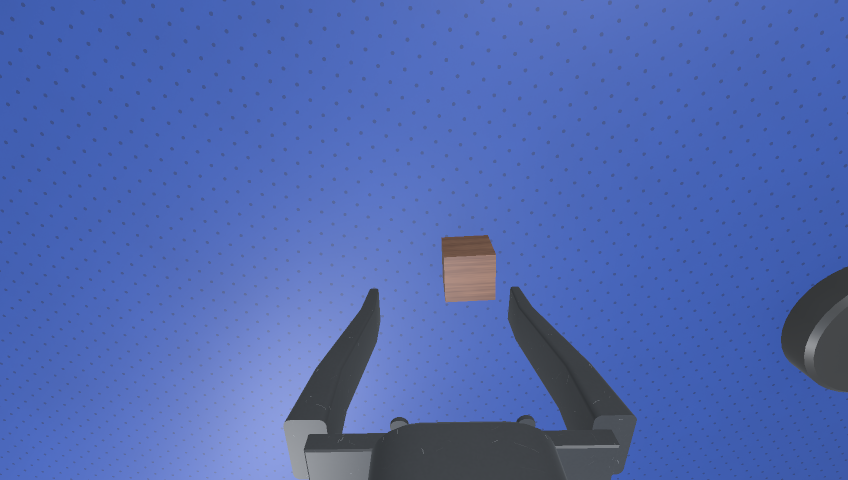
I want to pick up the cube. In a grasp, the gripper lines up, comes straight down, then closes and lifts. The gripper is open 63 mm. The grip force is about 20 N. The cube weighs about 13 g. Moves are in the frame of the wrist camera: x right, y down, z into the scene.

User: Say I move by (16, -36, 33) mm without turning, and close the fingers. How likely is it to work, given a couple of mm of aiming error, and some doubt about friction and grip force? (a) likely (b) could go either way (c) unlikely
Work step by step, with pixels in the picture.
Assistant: Open fingertips: (415, 232) and (525, 231)
Their height above the table: 6 mm
Way in: clear.
The fingers overlap it by 21 mm from their tips.
Width at the pads: 27 mm
Once gripped, the pads press on it head-on.
Weight: about 13 g
Center of mass: (467, 267), 13 mm horizontally from the middle of where it's gripped
The pads can hold that.
Answer: a

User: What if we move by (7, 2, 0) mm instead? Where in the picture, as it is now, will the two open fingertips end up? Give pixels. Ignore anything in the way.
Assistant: (394, 309) and (523, 307)
